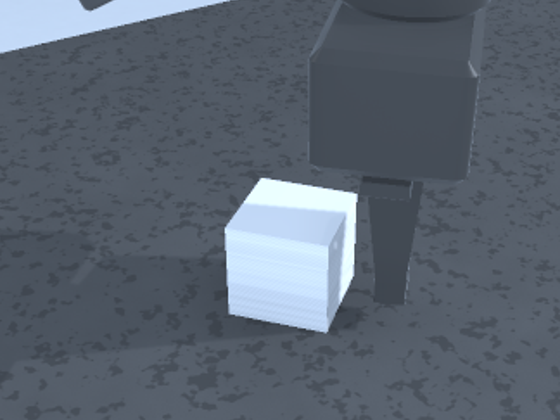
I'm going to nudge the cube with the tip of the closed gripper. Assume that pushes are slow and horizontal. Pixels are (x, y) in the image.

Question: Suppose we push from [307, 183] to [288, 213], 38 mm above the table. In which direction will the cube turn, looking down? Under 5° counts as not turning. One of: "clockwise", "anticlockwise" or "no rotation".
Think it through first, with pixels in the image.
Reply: In the image, it goes mostly down.
The center of mass is at [293, 253]. Projected to the push's height, it's at [293, 230].
The push's line passes left of the center of mass.
Pushing down, left of the center of mass, turns it counterclockwise.
Answer: anticlockwise
